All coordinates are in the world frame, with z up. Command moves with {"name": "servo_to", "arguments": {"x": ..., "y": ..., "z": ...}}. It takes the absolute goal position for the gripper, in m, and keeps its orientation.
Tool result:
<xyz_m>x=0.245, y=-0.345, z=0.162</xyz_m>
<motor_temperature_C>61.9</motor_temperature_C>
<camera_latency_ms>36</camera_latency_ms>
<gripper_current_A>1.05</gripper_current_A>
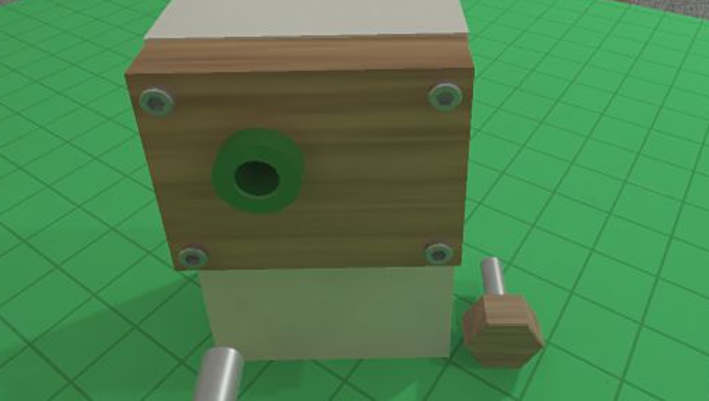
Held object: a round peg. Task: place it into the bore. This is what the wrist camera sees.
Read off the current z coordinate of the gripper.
0.162
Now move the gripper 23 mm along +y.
{"name": "servo_to", "arguments": {"x": 0.245, "y": -0.322, "z": 0.162}}
